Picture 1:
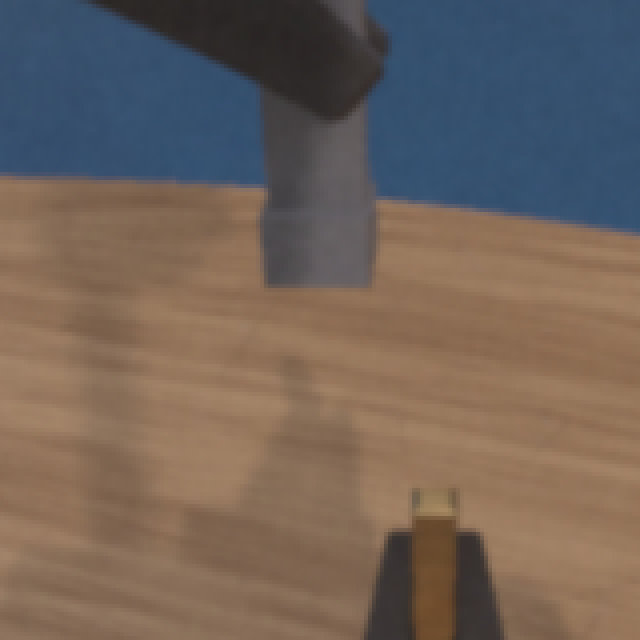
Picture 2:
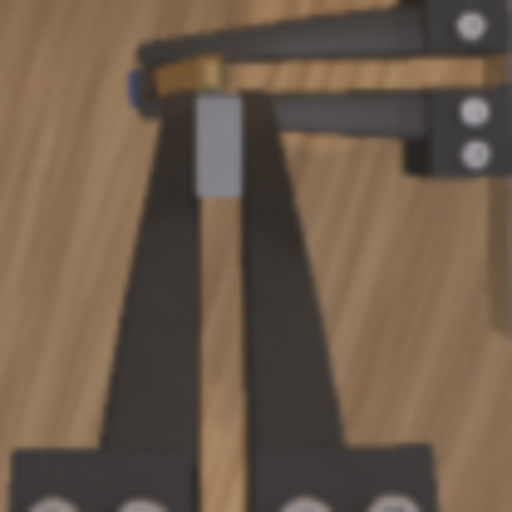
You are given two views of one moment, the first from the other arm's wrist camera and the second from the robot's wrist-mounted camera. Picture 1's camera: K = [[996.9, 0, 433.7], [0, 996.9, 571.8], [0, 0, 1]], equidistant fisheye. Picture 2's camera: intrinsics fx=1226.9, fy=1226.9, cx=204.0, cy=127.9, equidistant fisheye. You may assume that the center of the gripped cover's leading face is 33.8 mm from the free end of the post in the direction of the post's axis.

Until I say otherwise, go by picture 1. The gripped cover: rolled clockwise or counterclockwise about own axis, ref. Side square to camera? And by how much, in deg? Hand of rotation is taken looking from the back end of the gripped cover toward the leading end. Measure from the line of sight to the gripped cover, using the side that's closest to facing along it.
Clockwise, 8°

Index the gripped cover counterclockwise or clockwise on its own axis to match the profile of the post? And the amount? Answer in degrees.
Counterclockwise, 1°

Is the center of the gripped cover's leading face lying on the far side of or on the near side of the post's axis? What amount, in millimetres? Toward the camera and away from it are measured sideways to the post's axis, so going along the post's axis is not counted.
Far side, 8.6 mm

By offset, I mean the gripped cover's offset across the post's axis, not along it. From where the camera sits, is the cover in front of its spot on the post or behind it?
behind

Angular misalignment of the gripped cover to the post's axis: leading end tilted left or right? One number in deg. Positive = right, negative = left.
-2

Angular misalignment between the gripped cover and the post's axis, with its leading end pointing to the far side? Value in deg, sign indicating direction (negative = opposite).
-14

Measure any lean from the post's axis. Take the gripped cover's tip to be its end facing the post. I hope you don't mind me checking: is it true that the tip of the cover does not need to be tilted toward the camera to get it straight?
Yes
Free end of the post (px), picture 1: (434, 497)
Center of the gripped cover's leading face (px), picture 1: (322, 267)
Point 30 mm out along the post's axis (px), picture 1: (434, 340)
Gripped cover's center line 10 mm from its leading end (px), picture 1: (318, 184)
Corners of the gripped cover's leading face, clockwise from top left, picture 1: (277, 246), (378, 246), (371, 290), (263, 289)
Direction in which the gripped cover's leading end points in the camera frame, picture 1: [-0.02, 0.69, 0.72]
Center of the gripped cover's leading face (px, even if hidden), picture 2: (219, 146)
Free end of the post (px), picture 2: (213, 73)
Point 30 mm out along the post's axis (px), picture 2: (259, 63)
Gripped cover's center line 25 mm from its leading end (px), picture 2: (219, 146)
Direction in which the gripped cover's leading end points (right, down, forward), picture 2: [0.01, 0.02, 1.00]
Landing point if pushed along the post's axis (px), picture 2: (172, 145)
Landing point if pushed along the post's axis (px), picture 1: (344, 451)
